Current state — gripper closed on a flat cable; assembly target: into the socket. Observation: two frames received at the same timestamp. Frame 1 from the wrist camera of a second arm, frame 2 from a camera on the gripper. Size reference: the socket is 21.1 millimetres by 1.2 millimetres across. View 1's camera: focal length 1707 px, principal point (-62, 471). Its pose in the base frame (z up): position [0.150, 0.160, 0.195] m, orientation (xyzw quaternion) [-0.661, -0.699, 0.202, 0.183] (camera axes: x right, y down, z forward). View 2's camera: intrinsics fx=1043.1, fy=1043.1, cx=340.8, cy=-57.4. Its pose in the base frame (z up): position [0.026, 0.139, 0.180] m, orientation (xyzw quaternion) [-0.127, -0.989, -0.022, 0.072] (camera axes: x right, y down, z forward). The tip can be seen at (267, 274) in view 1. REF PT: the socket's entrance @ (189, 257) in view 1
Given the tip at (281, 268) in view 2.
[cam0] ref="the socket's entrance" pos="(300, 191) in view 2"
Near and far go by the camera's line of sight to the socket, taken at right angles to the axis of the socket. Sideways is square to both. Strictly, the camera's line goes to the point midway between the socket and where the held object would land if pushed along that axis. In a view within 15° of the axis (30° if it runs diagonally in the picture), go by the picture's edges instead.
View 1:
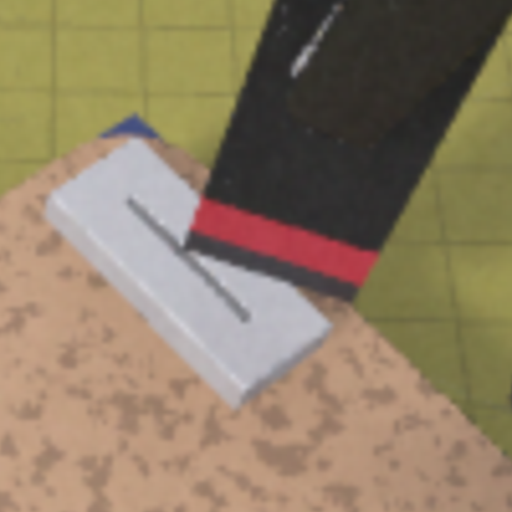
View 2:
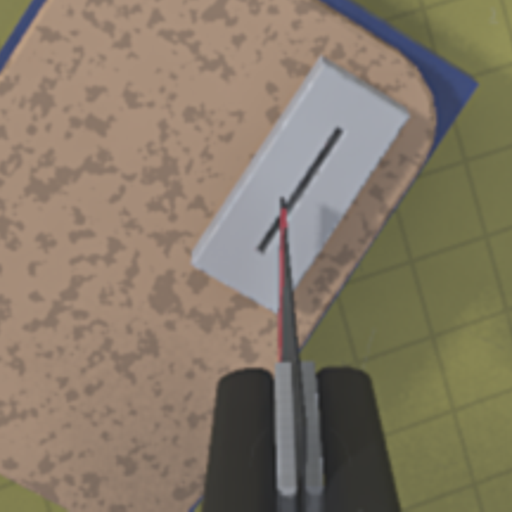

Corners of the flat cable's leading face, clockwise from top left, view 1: (185, 245), (351, 299), (349, 303), (183, 249)
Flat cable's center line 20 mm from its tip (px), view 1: (315, 170)
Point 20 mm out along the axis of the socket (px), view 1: (224, 155)
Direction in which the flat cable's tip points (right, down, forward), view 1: [-0.08, 0.45, 0.89]
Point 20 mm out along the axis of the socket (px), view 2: (308, 249)
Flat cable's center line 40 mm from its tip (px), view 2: (295, 447)
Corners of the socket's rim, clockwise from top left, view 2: (337, 127), (344, 132), (263, 254), (256, 250)
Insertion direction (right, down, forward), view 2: [-0.08, -0.12, 0.99]
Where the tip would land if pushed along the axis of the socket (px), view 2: (280, 252)
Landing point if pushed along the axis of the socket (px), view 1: (256, 298)

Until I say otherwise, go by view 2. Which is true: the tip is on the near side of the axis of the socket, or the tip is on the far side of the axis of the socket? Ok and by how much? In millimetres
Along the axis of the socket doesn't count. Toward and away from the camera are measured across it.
Far side, 8.7 mm

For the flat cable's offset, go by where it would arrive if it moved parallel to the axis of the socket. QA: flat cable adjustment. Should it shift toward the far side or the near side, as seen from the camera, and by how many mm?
Near side, 8.7 mm

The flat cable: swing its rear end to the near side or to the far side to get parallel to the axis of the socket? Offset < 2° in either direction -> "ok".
ok

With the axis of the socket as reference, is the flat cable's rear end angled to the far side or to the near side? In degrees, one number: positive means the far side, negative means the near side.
1

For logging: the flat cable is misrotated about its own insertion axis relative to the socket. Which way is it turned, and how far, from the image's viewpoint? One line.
counterclockwise 32 degrees

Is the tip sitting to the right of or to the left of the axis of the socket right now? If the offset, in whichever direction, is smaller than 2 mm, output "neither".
Left

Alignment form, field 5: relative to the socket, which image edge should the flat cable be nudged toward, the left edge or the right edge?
Right edge

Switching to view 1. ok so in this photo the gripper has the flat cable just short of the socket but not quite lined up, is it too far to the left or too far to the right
too far to the right

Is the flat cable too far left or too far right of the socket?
right
